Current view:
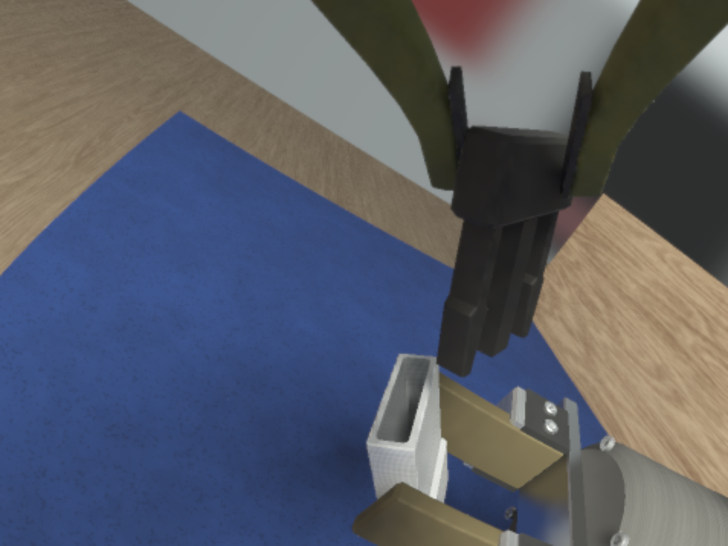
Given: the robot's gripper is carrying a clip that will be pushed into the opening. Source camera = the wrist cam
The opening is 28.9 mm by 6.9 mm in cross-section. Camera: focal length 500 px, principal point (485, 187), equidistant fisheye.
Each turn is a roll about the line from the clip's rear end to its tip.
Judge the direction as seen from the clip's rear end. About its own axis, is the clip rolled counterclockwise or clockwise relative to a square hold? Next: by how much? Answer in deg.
Clockwise, 28.6°
